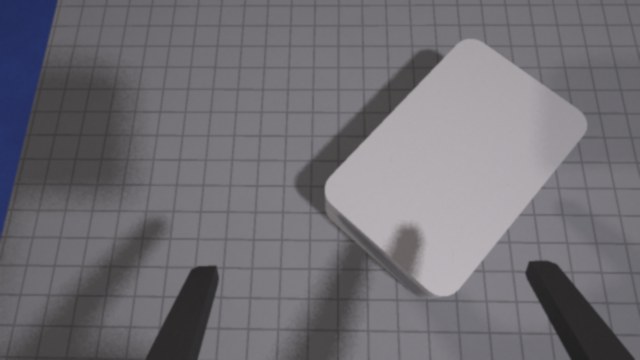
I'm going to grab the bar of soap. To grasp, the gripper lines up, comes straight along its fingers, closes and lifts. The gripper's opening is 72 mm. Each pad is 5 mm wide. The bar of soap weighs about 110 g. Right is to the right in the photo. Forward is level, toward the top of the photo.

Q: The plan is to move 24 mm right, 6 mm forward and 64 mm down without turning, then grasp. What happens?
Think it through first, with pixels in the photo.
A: Open fingertips: (322, 271) and (512, 268)
Their height above the table: 7 mm
Way in: clear.
The fingers overlap it by 15 mm from their tips.
They meet a corner or a slope.
That's too steep for friction to hold.
Answer: It slips out as the fingers close.

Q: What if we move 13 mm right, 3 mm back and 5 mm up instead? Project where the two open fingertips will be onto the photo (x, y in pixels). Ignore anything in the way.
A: (271, 285) and (601, 280)

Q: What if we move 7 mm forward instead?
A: (220, 241) and (522, 236)

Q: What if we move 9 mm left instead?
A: (179, 271) and (487, 267)
